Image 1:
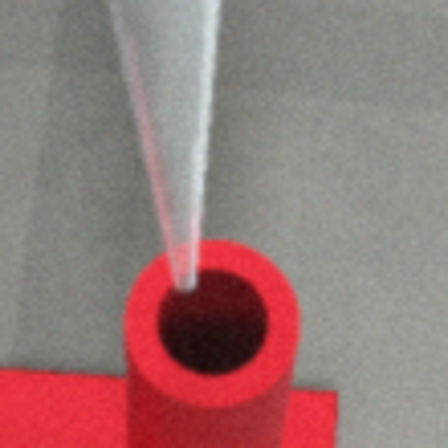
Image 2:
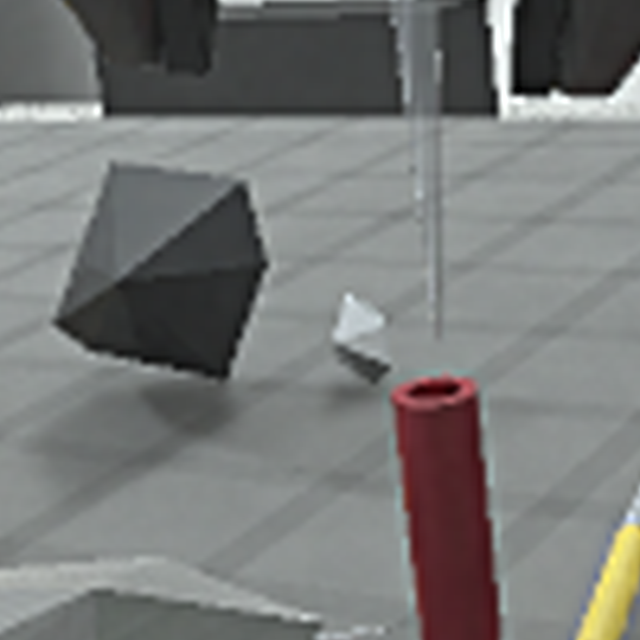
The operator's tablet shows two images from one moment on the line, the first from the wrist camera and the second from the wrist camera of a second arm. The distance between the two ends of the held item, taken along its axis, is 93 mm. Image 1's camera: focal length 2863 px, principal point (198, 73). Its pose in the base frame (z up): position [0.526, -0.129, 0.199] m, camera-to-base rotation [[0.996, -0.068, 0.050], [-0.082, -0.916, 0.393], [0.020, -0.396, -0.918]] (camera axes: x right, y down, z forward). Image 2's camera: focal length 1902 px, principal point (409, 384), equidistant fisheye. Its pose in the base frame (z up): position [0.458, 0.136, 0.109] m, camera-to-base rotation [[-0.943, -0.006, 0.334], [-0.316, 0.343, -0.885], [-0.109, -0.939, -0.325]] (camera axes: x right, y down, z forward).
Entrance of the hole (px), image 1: (212, 322)
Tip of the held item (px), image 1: (184, 282)
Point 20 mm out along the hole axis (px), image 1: (221, 207)
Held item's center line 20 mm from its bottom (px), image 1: (175, 156)
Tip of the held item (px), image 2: (441, 341)
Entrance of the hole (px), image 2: (434, 390)
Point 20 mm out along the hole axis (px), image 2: (416, 235)
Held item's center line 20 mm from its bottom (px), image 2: (429, 183)
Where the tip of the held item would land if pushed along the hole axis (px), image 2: (446, 391)
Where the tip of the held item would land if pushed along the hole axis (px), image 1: (183, 317)
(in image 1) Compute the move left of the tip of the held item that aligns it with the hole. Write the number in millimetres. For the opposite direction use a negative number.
-1.8
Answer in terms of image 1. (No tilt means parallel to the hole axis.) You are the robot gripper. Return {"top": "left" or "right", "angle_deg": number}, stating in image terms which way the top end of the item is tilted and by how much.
{"top": "left", "angle_deg": 2.3}
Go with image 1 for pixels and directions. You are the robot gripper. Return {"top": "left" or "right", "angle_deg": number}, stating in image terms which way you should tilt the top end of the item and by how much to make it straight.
{"top": "right", "angle_deg": 2.3}
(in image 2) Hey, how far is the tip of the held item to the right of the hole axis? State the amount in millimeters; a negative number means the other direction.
1.5
